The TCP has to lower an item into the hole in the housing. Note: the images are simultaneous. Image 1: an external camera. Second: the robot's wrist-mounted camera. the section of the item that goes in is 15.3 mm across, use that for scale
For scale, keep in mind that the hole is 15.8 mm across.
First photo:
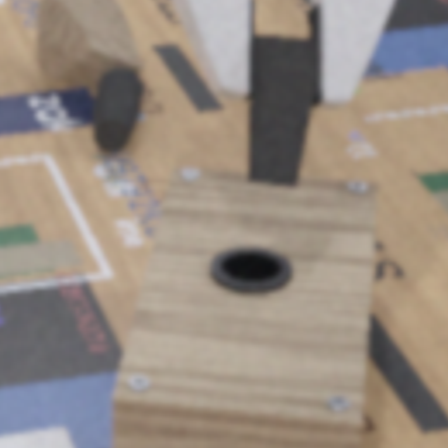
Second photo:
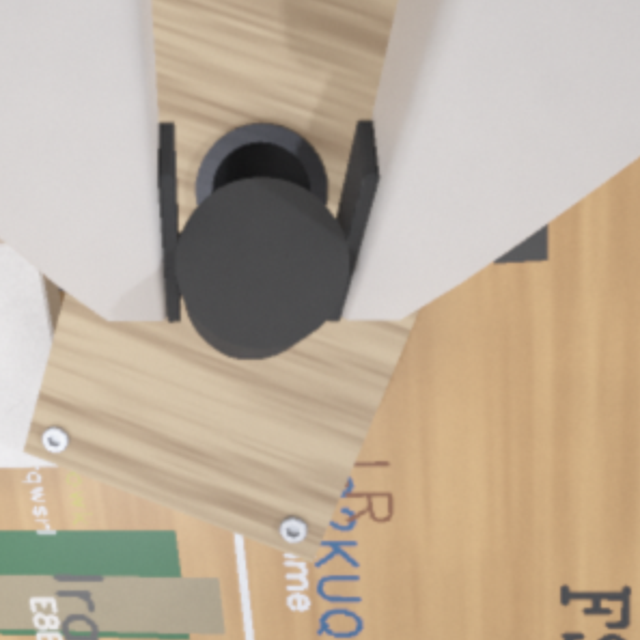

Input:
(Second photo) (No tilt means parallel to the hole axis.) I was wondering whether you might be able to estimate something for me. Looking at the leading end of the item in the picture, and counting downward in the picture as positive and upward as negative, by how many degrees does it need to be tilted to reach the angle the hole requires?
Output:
-25°
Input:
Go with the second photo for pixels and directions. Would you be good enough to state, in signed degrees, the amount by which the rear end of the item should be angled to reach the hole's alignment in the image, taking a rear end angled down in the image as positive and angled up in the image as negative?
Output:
+25°
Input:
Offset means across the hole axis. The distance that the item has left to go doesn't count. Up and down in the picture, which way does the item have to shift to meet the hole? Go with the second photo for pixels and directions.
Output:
Up
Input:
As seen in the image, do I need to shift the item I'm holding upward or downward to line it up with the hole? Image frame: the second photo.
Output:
upward
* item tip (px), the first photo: (272, 184)
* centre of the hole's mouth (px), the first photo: (251, 267)
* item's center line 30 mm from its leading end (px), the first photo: (285, 63)
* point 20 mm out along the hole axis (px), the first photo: (253, 198)
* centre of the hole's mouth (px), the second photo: (260, 191)
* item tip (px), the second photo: (244, 313)
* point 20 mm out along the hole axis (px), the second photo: (242, 216)
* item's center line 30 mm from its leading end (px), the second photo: (257, 274)
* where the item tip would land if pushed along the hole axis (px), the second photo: (270, 260)
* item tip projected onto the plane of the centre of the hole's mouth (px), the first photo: (267, 288)
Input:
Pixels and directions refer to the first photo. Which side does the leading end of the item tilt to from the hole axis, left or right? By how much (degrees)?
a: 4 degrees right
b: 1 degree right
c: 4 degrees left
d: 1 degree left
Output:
c
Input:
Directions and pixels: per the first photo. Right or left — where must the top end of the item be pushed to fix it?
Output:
It must be pushed to the left.
